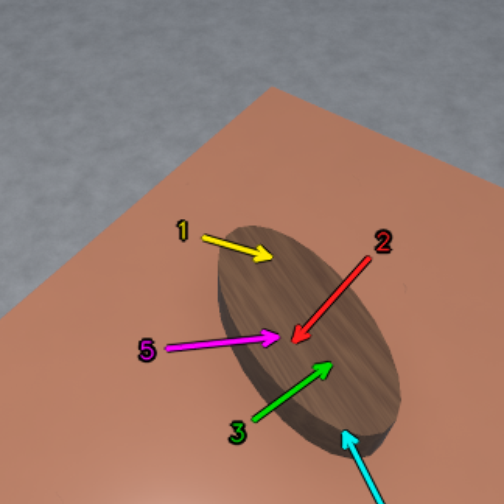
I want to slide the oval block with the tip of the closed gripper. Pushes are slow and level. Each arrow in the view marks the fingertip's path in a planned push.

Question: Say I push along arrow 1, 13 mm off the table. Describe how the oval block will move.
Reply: It slides, and turns clockwise by about 15° (seen from above).

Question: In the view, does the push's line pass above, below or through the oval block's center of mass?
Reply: Above it

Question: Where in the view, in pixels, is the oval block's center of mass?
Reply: (298, 333)

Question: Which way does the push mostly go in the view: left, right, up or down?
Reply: right
